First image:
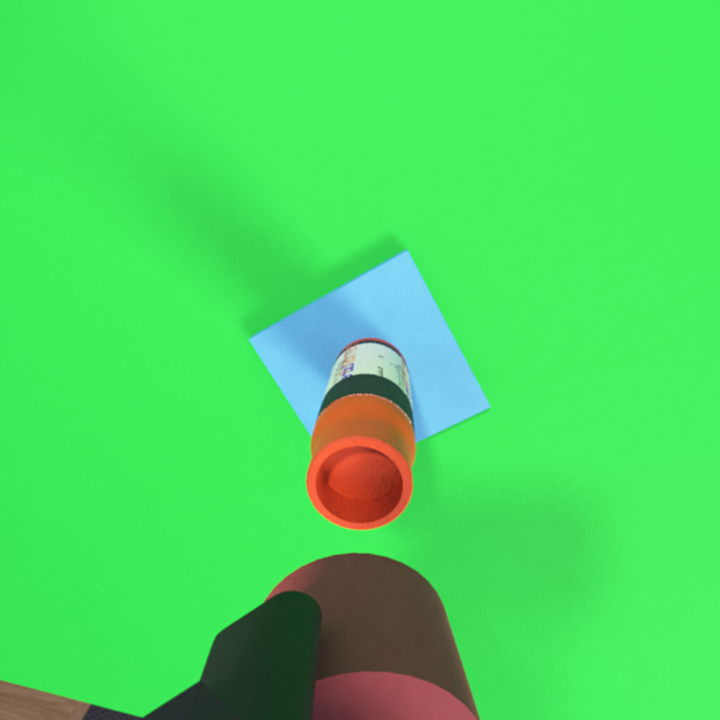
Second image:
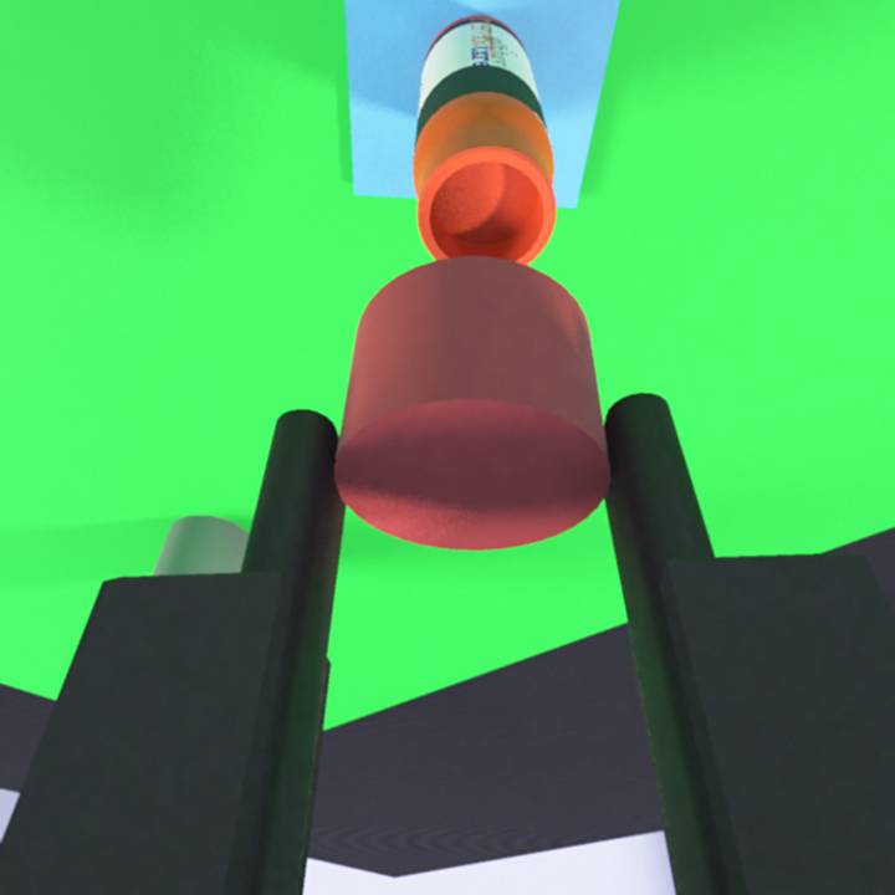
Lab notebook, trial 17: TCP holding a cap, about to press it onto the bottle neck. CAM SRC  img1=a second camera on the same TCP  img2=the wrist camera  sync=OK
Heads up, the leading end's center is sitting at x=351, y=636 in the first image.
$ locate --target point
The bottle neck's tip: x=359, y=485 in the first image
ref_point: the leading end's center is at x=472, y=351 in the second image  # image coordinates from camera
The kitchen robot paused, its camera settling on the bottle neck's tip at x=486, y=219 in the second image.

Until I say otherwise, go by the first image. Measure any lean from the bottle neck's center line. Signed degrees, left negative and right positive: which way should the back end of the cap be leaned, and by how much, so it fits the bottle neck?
-7°

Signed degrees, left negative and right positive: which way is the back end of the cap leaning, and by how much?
+7°

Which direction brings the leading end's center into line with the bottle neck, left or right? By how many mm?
1 mm left

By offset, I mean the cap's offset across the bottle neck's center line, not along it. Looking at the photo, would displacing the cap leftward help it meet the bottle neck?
Yes

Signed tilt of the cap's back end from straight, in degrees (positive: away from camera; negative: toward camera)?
-4°

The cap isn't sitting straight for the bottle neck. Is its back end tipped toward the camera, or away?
Toward

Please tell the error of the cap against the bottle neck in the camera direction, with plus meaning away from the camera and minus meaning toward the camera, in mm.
+4 mm
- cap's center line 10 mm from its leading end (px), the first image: x=355, y=685
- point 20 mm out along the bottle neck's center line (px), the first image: x=353, y=535
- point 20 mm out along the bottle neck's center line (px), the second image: x=490, y=273
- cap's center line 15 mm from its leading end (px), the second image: x=471, y=431
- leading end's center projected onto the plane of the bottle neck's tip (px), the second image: x=467, y=214
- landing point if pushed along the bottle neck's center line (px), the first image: x=363, y=498

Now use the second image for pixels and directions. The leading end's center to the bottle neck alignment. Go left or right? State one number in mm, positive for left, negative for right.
-4

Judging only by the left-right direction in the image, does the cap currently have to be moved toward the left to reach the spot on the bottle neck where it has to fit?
No
